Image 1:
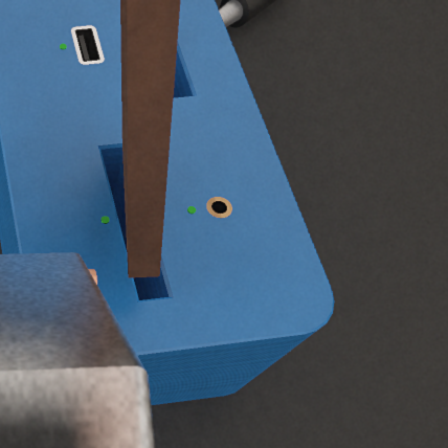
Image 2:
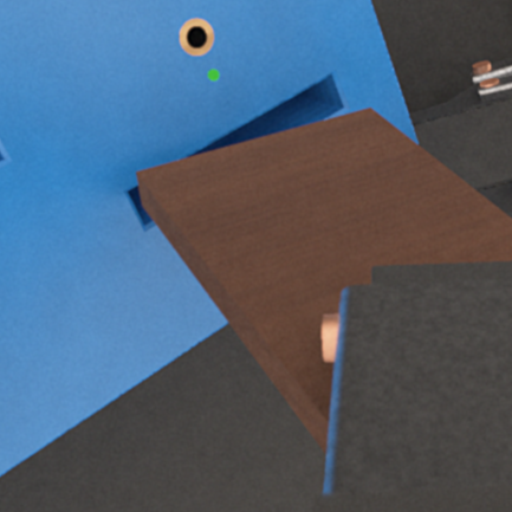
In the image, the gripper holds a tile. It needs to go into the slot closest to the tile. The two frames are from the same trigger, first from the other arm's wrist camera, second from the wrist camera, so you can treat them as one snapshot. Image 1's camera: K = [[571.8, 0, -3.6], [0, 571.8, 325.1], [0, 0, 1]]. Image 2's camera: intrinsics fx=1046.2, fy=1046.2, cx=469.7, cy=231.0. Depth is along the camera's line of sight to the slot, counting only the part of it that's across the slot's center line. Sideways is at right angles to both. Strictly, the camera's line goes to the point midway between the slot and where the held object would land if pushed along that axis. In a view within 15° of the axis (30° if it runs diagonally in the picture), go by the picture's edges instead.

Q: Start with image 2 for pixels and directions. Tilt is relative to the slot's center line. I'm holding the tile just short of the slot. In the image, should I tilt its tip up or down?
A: Down
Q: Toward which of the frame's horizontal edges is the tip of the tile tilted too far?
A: Toward the top edge
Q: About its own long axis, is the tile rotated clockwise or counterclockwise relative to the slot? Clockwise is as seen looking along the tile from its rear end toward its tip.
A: clockwise
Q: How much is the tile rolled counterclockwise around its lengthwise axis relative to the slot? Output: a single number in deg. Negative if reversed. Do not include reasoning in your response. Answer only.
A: -11.4
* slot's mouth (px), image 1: [133, 217]
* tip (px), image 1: [139, 202]
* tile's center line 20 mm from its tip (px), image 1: [140, 133]
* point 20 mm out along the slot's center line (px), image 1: [154, 162]
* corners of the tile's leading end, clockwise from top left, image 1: [122, 139], [148, 136], [159, 277], [128, 278]
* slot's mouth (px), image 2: [244, 147]
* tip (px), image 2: [261, 153]
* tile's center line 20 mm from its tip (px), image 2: [312, 205]
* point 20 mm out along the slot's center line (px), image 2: [303, 170]
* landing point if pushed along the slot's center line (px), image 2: [244, 147]
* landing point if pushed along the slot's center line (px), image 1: [133, 216]
